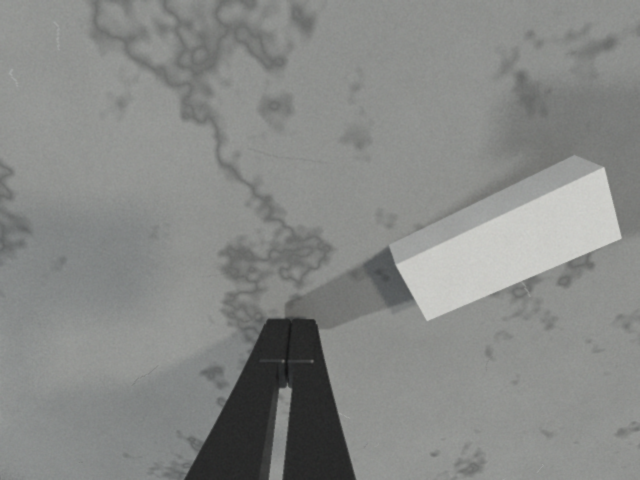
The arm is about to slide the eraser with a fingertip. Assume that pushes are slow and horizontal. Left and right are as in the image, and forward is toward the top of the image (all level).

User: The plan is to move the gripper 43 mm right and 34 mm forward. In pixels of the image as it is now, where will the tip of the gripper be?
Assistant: (424, 246)

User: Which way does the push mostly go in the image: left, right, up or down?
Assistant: right

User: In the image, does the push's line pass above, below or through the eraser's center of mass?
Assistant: Above it

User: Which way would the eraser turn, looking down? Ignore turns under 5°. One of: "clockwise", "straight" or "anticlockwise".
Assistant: clockwise
